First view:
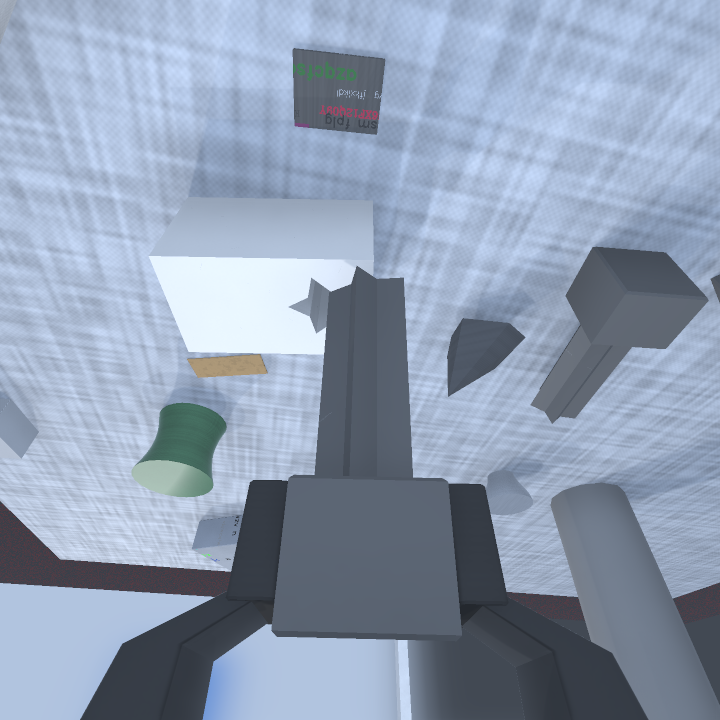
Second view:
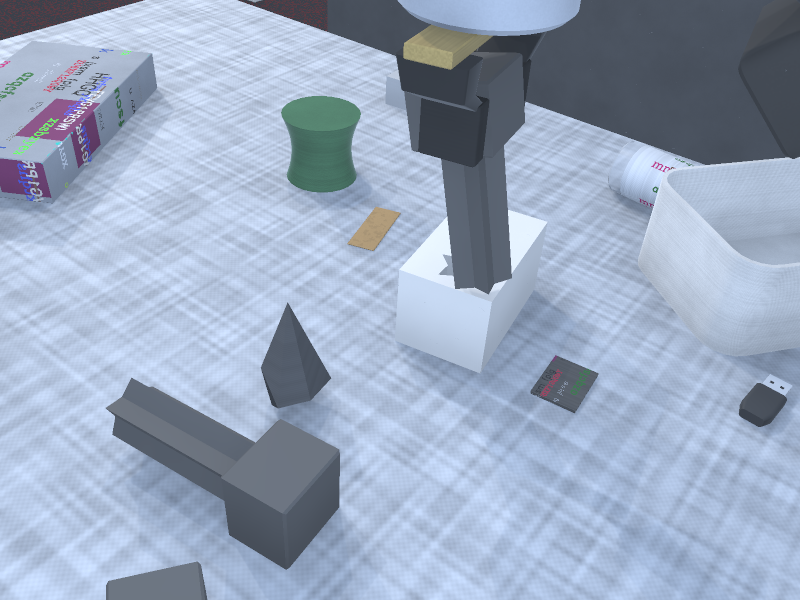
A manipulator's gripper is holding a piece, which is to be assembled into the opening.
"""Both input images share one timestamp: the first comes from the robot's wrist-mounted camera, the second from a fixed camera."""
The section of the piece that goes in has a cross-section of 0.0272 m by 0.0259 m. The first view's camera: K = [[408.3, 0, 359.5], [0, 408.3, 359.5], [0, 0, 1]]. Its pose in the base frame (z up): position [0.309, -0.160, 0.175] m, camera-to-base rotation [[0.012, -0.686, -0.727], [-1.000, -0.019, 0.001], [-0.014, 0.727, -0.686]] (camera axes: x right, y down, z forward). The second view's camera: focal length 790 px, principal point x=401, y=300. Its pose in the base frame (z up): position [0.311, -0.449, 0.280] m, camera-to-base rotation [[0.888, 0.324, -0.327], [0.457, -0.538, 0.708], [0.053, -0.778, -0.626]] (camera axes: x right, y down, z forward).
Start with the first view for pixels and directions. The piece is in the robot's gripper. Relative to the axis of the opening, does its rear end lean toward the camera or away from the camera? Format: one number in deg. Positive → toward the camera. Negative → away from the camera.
-12

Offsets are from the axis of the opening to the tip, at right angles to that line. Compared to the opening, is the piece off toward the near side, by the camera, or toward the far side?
Toward the near side, 16.1 mm.

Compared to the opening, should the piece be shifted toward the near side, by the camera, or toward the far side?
Toward the far side, 16.1 mm.

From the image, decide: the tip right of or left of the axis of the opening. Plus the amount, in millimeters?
Right, 16.1 mm

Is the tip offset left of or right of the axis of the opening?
Right

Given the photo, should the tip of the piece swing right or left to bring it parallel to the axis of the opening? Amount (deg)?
0 degrees

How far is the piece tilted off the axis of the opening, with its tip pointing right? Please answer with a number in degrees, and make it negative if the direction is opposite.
0
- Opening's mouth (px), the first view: x=325, y=307
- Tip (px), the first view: x=369, y=293
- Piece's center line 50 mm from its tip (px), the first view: x=367, y=423
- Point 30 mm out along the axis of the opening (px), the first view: x=319, y=362
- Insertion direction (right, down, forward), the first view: [0.01, -0.73, 0.69]
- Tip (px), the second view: x=481, y=278
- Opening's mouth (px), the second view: x=464, y=267
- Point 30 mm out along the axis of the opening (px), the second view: x=470, y=216
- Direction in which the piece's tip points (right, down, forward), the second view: [0.13, 0.83, 0.54]
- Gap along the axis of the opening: 9.9 mm
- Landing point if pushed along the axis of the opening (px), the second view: x=478, y=295
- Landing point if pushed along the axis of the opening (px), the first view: x=369, y=276

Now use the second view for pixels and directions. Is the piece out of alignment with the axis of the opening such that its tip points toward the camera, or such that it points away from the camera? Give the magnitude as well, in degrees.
Toward, 4 degrees

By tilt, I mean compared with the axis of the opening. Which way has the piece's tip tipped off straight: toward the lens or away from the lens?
Toward the lens, by 4°.
